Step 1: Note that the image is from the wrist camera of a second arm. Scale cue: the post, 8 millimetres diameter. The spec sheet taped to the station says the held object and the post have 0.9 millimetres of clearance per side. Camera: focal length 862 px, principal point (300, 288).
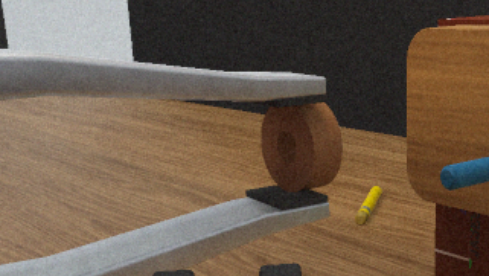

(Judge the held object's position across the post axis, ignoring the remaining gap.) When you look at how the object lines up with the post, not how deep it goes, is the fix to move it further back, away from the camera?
No

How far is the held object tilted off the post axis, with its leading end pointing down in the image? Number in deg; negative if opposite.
0

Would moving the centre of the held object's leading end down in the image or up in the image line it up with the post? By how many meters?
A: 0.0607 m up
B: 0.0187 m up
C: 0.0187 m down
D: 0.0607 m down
C

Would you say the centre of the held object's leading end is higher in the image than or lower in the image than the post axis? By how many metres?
higher, 0.0187 m
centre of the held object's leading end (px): (314, 142)
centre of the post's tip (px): (446, 178)
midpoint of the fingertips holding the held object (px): (307, 144)
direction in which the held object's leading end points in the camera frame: [0.80, -0.23, 0.55]
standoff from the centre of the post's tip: 0.0390 m
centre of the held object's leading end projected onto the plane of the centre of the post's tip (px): (409, 126)
